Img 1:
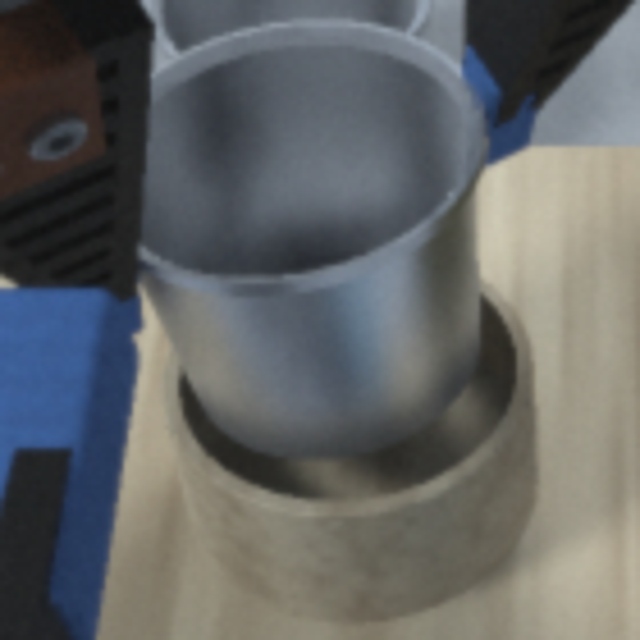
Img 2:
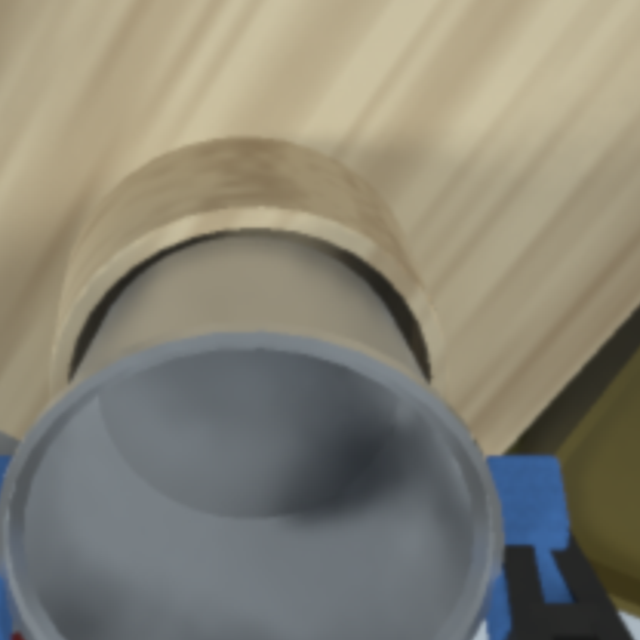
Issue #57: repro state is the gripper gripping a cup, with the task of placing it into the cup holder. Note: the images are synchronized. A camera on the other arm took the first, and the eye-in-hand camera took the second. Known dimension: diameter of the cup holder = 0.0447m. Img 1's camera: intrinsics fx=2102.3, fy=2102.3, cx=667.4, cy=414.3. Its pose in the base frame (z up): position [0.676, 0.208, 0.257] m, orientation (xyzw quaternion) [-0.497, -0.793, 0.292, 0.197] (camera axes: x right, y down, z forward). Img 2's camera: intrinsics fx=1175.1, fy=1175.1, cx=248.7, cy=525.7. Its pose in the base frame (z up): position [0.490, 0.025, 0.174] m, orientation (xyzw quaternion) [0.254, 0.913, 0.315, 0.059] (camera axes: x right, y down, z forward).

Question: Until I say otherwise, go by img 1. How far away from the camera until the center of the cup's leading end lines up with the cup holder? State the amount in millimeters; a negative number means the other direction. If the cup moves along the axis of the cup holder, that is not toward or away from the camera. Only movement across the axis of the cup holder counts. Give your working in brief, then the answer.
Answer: Img 1: leading end at [337, 351], cup holder at [349, 370]
Img 2: leading end at [248, 389], cup holder at [250, 400]
Let g be the gap along the axis, d the offset away from img 1's camera, and s the offset to the right in img 1
s ≈ -1.2 mm
In img 1 it looks 2.7 mm out along the axis: 0.68 g + 0.73 d = 2.7
In img 2 it looks -1.3 mm out along the axis: 0.52 g - 0.75 d + 0.4 s = -1.3
Solving: g = 1.6 mm, d = 2.2 mm
Answer: -2.2
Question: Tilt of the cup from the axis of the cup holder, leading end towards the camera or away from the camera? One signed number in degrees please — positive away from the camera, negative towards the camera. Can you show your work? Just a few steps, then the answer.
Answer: Leading end at [337, 351]
30 mm back along its center line: [295, 181]
If it were straight, that would be at [313, 184]
The difference has a component of 5.3 px away from the camera
At about 5.53 px/mm, that's 5.3 / 5.53 = 1.0 mm
Its back end leans asin(1.0 / 30) = 2° that way, so its leading end points towards the camera
Answer: -2
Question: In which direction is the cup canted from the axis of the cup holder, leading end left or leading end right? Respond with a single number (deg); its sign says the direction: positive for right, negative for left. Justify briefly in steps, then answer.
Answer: Leading end at [337, 351]
30 mm back along its center line: [295, 181]
If it were straight, that would be at [313, 184]
The difference has a component of 17.2 px left
At about 8.3 px/mm, that's 17.2 / 8.3 = 2.1 mm
Its back end leans asin(2.1 / 30) = 4° that way, so its leading end points right
Answer: 4
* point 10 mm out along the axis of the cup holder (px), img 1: [342, 318]
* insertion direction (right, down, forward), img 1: [-0.02, 0.66, 0.75]
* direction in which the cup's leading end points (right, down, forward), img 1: [0.05, 0.67, 0.74]
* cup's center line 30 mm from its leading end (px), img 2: [248, 529]
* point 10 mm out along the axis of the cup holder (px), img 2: [255, 444]
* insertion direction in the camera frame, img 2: [-0.05, -0.60, 0.79]
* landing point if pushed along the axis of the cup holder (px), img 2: [248, 382]
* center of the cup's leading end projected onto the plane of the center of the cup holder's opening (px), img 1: [338, 359]
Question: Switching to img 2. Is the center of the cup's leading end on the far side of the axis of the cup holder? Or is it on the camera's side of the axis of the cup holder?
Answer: camera's side
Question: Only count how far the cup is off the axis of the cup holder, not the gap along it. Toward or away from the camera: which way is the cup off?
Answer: Toward the camera
